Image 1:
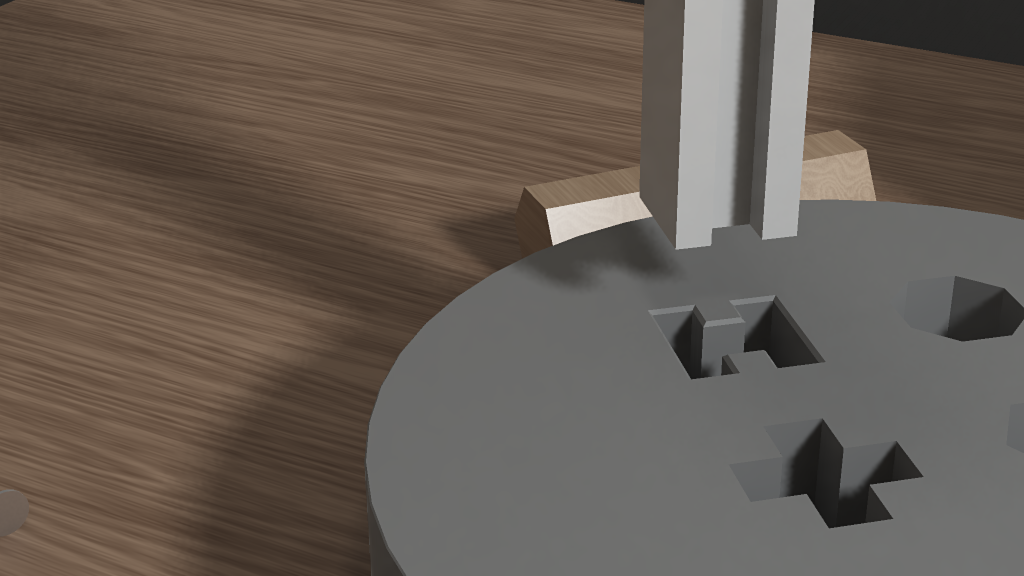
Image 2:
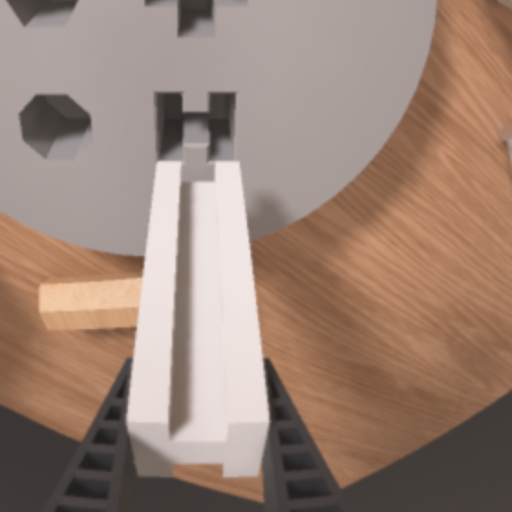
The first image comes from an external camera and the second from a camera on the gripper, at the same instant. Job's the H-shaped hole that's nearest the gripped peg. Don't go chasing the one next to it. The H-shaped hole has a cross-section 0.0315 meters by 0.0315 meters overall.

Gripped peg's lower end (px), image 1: (716, 215)
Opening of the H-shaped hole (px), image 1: (734, 335)
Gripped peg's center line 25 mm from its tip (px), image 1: (720, 119)
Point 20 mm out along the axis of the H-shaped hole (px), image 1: (738, 262)
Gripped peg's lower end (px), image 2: (198, 195)
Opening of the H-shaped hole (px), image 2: (196, 129)
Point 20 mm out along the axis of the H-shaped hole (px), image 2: (195, 154)
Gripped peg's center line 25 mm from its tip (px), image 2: (198, 237)
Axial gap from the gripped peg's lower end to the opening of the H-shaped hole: 25 mm
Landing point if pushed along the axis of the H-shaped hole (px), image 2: (198, 160)
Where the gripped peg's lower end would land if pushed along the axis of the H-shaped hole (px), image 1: (711, 306)

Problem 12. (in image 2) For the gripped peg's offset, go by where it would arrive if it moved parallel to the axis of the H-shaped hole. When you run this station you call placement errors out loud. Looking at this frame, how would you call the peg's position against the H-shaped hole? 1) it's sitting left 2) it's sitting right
2

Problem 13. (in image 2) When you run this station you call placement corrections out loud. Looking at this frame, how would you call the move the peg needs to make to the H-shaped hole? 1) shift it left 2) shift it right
1

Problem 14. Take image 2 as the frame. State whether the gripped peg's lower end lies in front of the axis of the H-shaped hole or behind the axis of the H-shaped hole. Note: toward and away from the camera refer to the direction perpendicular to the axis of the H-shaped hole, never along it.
Behind
